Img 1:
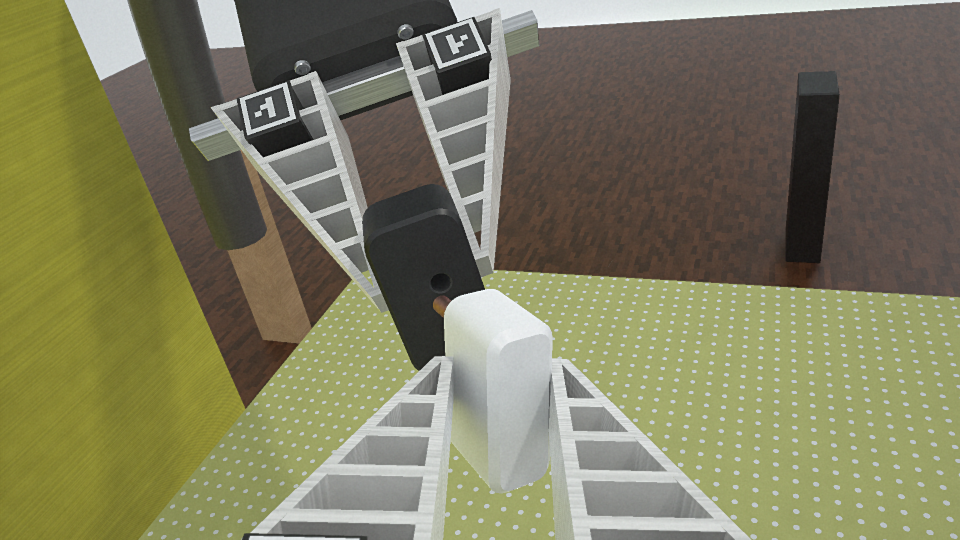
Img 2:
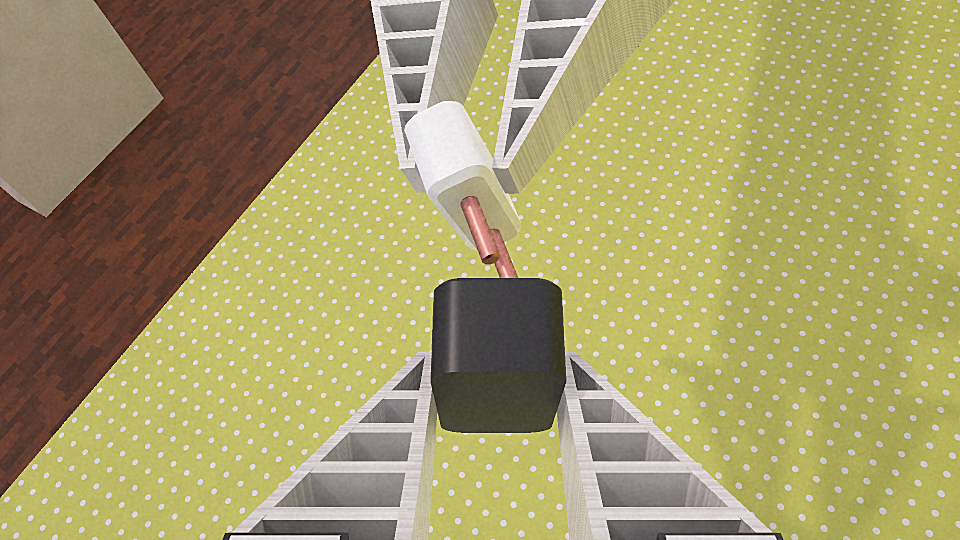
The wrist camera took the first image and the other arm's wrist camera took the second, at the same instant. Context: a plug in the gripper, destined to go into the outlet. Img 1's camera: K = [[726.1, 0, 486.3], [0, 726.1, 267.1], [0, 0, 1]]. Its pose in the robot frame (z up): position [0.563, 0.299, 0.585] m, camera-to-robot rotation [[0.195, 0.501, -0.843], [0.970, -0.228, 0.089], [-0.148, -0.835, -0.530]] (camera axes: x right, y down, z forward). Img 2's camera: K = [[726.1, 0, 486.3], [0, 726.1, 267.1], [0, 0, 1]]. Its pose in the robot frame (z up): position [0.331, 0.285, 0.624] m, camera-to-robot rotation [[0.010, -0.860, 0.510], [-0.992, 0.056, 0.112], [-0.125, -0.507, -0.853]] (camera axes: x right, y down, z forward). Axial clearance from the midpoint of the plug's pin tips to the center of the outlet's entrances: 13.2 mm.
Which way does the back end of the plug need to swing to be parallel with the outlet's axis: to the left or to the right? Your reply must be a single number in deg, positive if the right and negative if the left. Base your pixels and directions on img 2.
19

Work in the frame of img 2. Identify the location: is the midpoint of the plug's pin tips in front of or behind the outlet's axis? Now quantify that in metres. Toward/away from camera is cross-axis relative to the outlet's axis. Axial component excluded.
In front, 0.0019 m

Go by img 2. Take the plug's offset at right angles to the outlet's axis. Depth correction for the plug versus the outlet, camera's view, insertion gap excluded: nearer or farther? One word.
farther

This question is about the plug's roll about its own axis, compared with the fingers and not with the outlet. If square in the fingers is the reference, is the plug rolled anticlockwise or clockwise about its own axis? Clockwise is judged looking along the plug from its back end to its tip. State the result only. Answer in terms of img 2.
Anticlockwise

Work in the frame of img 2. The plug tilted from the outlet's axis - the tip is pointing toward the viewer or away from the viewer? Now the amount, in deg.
Toward, 1°

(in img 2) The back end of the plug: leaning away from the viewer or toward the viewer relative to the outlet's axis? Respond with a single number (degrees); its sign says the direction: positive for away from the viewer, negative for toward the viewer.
1

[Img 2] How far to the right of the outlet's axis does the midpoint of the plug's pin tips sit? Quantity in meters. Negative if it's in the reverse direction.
0.0041

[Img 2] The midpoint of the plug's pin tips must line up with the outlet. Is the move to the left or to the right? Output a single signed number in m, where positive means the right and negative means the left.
-0.0041

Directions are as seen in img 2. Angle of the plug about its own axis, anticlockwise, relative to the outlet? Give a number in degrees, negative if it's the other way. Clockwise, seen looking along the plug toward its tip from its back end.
-17

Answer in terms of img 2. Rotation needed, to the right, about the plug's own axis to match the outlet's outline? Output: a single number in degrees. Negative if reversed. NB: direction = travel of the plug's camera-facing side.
17
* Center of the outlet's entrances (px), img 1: (451,312)
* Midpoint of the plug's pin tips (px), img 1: (441,337)
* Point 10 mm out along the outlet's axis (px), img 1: (457,331)
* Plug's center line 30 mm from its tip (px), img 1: (501,393)
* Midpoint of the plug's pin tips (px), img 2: (503,275)
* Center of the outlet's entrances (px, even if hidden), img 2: (485,330)
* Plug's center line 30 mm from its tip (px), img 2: (464,175)
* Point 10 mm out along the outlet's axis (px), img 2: (485,290)
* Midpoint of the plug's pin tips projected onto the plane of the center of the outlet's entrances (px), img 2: (503,327)
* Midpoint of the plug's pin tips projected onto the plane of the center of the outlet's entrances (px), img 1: (435,311)

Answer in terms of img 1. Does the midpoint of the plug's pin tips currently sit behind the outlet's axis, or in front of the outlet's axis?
In front

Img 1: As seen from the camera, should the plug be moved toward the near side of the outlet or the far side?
far
